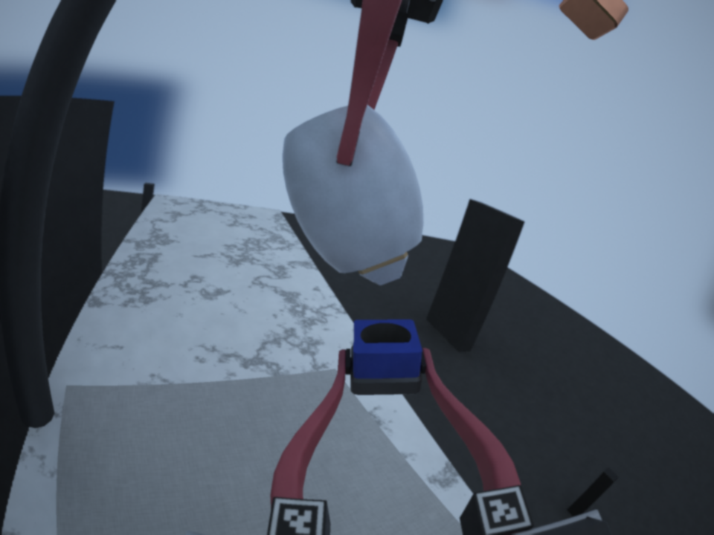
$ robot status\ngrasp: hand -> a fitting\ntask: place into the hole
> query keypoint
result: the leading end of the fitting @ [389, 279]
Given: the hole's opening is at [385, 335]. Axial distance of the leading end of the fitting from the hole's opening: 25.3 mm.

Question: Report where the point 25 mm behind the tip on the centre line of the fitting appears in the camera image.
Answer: [370, 230]
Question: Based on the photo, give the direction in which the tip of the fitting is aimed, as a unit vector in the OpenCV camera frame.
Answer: [0.37, 0.91, 0.20]
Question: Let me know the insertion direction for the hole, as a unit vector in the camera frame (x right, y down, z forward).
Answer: [0.00, 0.94, 0.34]
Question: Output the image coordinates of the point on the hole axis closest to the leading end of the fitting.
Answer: [387, 286]
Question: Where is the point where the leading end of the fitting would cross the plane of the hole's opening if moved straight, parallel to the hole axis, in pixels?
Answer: [387, 326]
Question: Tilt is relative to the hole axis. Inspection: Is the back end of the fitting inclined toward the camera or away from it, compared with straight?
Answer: The back end is inclined 6° away from the camera.
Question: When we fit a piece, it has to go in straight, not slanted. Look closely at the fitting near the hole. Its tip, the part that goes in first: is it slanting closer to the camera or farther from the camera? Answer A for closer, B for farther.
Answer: A
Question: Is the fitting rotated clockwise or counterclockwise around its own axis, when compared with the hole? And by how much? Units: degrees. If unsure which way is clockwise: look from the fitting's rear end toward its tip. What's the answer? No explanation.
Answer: 0°
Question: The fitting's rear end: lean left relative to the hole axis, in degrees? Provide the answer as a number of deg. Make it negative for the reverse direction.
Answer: 23
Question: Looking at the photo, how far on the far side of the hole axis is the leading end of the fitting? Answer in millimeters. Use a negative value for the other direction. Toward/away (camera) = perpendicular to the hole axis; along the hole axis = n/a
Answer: 8.4
